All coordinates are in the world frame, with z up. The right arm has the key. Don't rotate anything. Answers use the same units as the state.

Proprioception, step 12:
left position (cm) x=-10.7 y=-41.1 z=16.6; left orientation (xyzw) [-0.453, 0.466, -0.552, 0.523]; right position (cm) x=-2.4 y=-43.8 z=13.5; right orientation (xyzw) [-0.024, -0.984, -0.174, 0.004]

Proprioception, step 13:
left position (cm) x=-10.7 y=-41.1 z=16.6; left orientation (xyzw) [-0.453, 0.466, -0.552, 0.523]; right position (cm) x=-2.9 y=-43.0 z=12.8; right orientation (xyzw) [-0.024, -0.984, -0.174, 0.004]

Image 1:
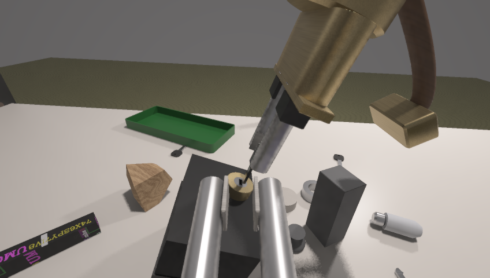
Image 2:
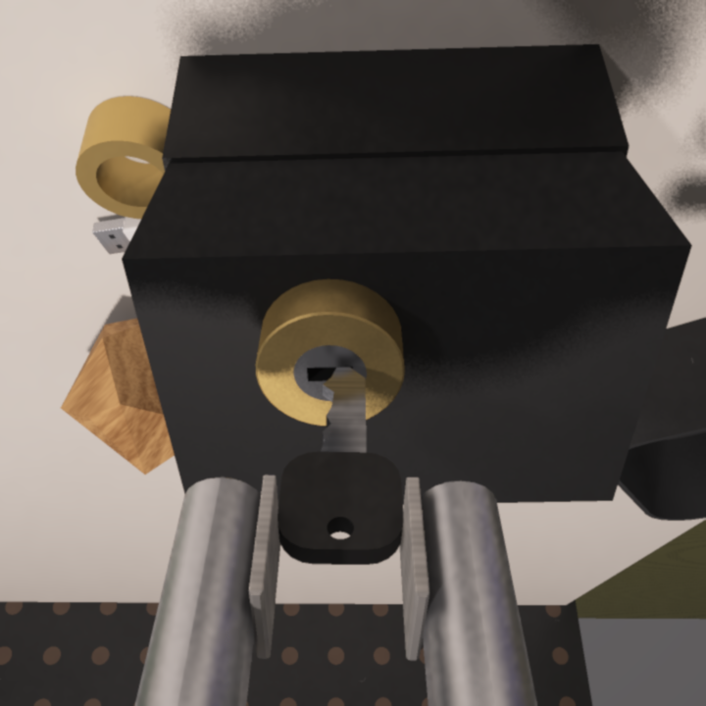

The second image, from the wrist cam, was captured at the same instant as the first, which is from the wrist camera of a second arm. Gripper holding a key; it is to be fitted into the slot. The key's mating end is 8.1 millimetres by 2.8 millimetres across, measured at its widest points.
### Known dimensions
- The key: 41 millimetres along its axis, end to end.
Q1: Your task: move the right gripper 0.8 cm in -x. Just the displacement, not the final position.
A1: x=-0.8 y=0.0 z=0.0
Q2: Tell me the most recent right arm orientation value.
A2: [-0.024, -0.984, -0.174, 0.004]
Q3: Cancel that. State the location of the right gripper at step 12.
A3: x=-2.4 y=-43.8 z=13.5
